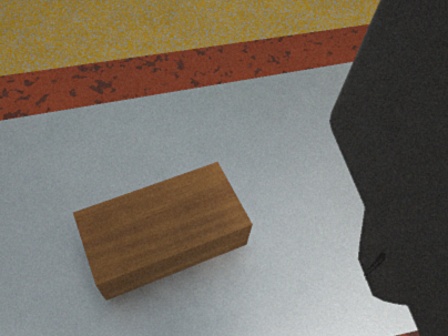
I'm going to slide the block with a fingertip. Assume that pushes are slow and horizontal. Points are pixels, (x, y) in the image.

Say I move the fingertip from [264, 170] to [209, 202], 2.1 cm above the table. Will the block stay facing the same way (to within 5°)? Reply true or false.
true

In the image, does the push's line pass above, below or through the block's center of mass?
Through it

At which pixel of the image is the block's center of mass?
[163, 229]

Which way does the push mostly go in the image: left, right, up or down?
left
